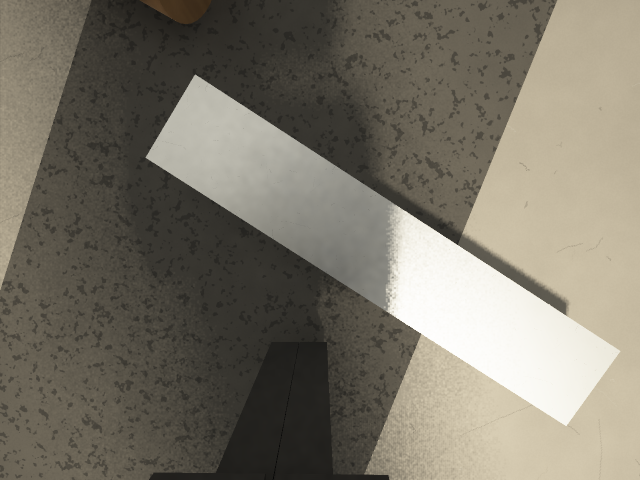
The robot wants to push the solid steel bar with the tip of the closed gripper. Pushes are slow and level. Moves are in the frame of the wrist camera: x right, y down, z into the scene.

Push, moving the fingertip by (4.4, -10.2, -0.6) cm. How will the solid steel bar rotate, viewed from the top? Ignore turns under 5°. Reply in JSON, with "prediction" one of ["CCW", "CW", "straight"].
{"prediction": "CW"}

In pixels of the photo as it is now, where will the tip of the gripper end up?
(396, 143)
